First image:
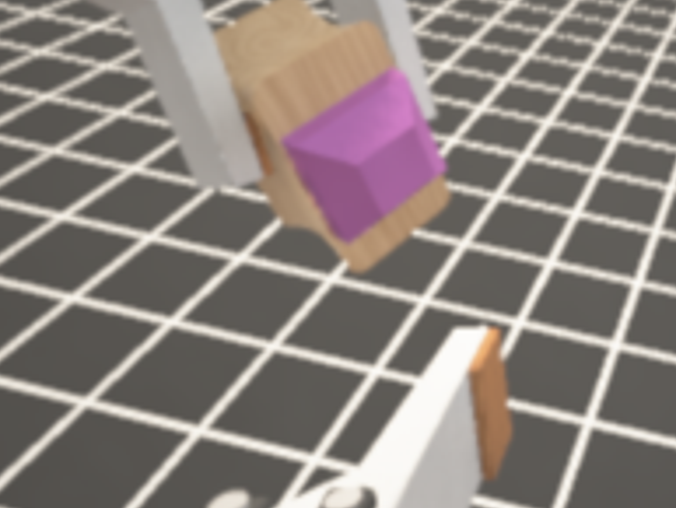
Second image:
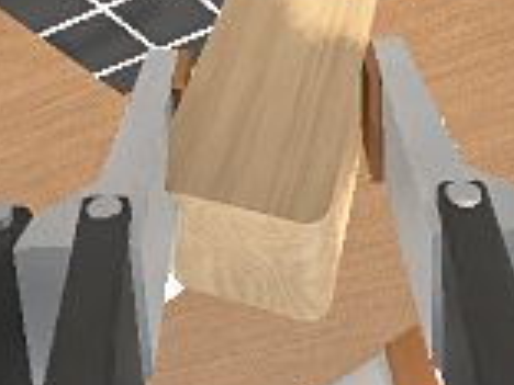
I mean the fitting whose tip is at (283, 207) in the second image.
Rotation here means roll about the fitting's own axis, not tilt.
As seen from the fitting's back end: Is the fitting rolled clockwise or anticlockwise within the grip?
clockwise
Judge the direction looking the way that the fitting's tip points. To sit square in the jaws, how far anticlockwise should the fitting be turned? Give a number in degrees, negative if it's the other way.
17.2
